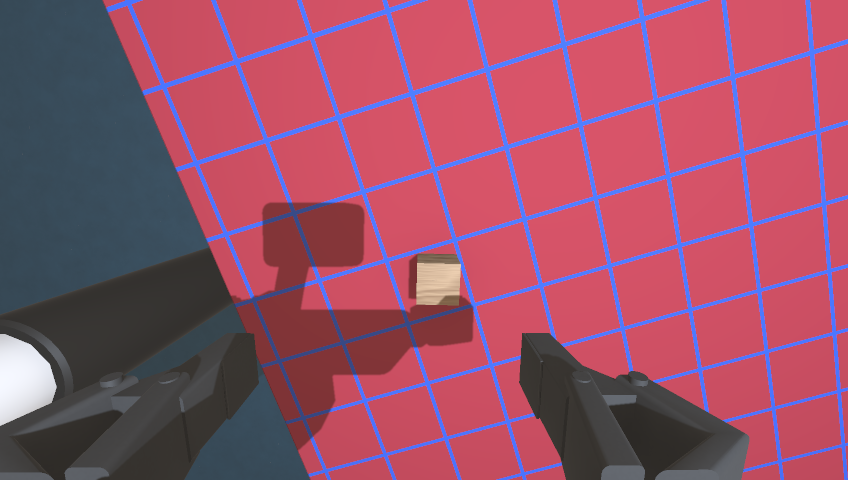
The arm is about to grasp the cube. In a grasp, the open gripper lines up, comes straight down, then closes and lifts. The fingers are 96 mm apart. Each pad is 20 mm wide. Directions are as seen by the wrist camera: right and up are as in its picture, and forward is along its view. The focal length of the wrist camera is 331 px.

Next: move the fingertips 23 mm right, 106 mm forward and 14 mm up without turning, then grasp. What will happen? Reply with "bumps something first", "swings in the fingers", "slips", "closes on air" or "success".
success

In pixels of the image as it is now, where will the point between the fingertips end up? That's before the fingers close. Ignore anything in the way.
(438, 282)

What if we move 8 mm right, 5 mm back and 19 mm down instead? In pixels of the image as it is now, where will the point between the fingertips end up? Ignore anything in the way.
(411, 417)

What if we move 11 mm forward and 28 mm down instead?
(391, 419)

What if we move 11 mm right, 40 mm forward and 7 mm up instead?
(419, 314)

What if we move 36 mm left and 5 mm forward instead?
(294, 353)
